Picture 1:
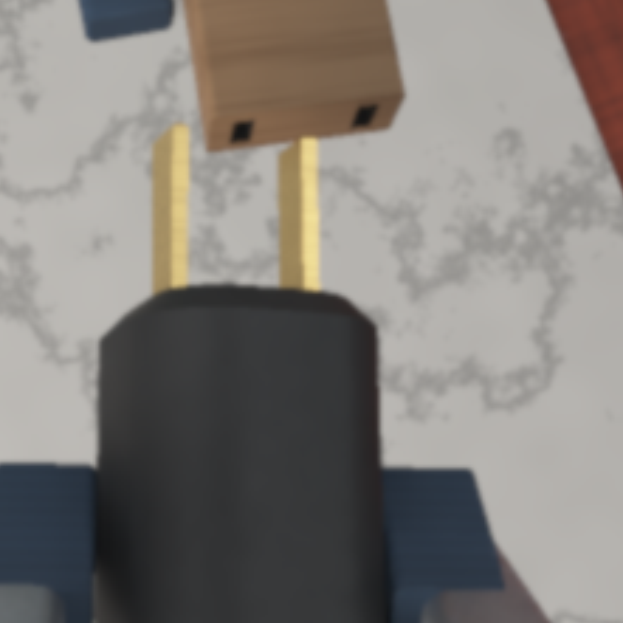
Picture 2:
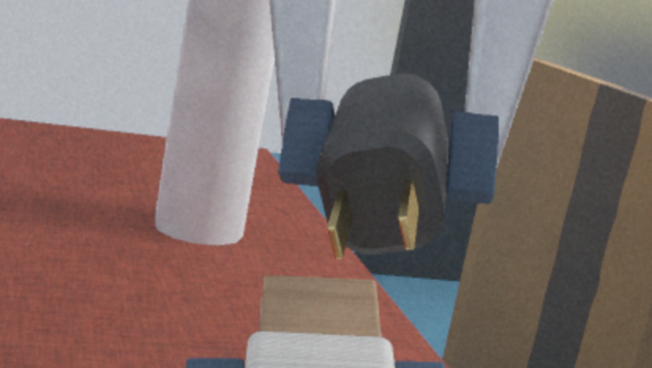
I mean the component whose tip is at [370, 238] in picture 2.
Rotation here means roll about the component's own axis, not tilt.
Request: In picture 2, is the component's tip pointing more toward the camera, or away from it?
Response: toward
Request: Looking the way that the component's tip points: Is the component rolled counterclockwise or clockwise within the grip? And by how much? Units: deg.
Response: 16 degrees clockwise
